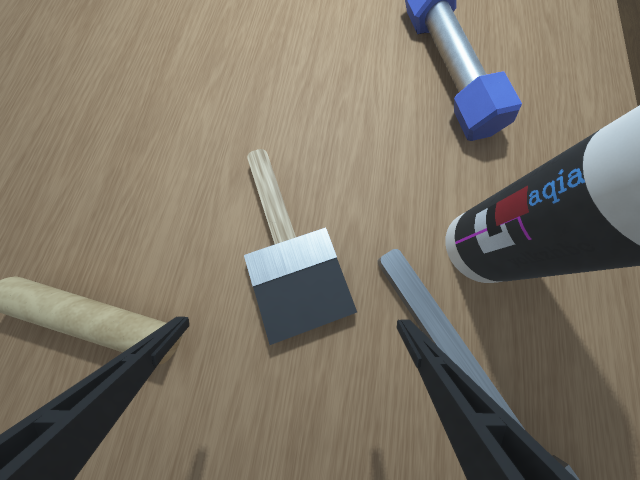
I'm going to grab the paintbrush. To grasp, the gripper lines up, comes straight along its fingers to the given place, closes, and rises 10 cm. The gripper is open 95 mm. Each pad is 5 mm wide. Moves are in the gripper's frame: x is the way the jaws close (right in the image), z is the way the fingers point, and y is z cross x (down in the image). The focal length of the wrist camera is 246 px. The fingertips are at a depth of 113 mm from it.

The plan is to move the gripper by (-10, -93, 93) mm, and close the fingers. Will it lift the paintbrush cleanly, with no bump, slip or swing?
No

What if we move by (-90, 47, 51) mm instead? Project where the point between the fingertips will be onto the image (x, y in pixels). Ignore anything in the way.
(173, 337)

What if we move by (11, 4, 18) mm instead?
(317, 309)

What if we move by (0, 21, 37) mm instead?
(299, 317)

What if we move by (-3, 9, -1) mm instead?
(286, 340)

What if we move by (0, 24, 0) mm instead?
(294, 366)

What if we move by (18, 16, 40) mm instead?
(328, 307)

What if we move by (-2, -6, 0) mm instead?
(288, 310)

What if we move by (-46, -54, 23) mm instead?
(201, 196)
